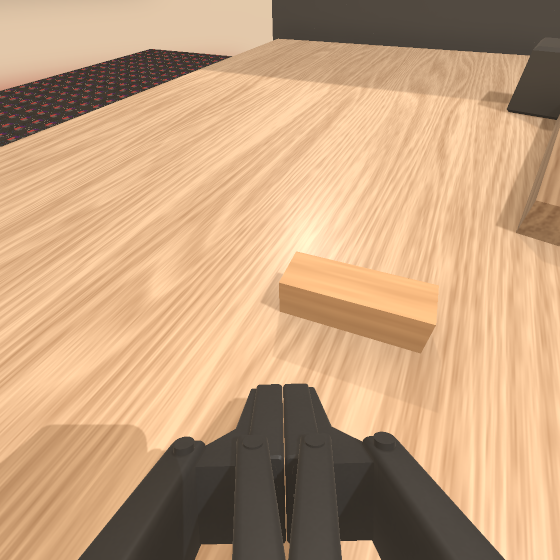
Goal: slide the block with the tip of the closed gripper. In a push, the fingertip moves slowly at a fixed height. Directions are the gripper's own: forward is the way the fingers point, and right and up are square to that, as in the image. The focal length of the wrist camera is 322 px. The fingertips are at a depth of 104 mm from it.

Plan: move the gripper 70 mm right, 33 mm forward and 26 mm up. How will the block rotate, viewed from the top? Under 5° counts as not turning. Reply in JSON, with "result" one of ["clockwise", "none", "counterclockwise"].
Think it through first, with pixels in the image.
The push goes from (283, 414) to (450, 308).
In the image, it goes mostly right.
The center of mass is at (354, 299). Projected to the push's height, it's at (356, 292).
The push's line passes below the center of mass.
Pushing right, below the center of mass, turns it counterclockwise.
Answer: {"result": "counterclockwise"}
